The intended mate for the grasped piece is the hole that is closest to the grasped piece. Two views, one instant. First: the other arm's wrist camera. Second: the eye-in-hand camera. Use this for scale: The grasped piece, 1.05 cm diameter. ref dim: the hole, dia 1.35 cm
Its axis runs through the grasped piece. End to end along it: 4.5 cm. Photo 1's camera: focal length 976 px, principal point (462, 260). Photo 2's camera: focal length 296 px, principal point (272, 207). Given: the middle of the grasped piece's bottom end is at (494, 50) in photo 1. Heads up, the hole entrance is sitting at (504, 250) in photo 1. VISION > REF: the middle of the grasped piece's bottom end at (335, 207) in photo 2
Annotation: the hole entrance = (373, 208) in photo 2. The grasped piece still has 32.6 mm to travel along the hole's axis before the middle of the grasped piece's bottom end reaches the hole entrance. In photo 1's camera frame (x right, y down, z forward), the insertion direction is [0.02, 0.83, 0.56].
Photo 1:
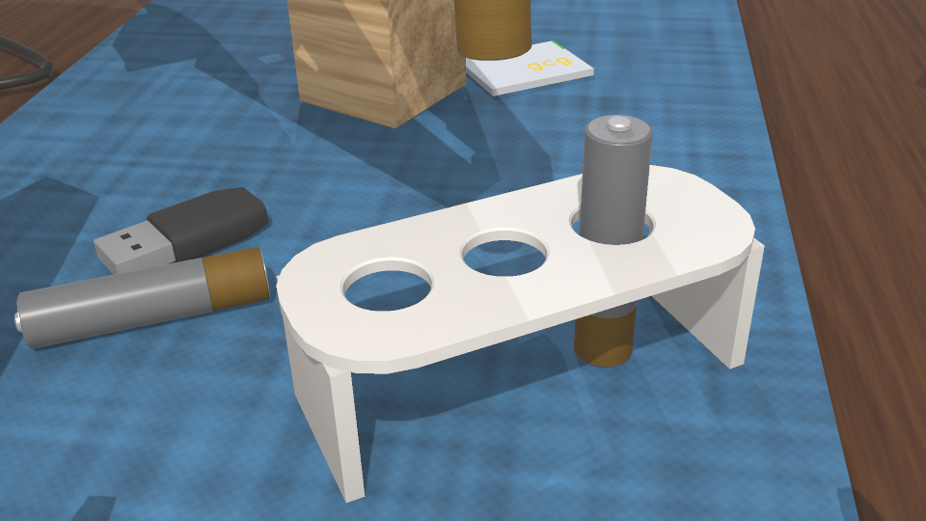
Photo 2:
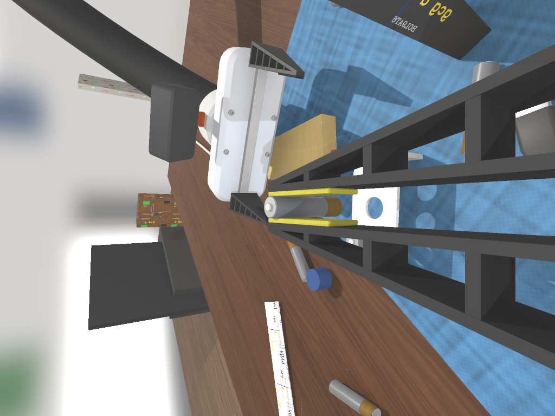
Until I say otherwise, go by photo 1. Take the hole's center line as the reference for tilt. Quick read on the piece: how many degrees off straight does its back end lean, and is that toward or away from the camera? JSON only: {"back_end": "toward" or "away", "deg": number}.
{"back_end": "away", "deg": 5}
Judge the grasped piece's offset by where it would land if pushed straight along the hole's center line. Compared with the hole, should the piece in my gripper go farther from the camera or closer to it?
It should go closer to the camera.
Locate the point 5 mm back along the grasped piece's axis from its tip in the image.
(492, 15)
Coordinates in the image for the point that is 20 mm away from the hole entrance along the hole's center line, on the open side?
(504, 136)
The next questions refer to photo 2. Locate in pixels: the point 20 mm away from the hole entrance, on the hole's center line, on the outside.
(349, 207)
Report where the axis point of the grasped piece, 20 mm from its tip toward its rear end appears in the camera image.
(308, 207)
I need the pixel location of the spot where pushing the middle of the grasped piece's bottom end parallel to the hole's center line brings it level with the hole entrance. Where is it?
(376, 207)
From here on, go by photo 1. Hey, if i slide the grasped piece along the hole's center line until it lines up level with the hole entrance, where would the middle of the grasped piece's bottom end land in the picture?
(495, 245)
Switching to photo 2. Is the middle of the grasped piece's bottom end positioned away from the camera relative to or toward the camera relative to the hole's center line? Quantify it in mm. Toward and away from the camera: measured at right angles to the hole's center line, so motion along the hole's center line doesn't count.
toward, 2.2 mm
